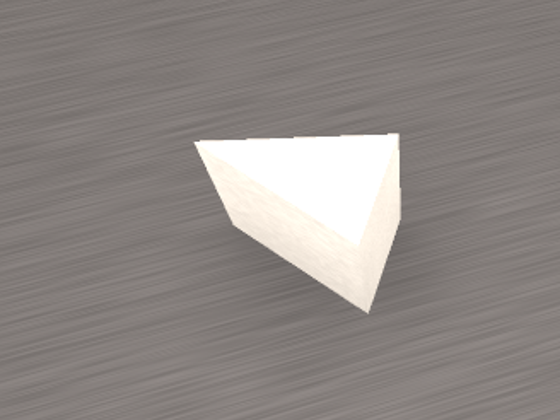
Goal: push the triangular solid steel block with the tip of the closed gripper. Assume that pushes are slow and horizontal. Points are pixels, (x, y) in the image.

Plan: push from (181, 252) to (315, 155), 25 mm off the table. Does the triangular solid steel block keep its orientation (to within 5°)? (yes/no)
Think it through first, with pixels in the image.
In the image, it goes mostly right.
The center of mass is at (325, 215). Projected to the push's height, it's at (324, 208).
The push's line passes above the center of mass.
Pushing right, above the center of mass, turns it clockwise.
Answer: no
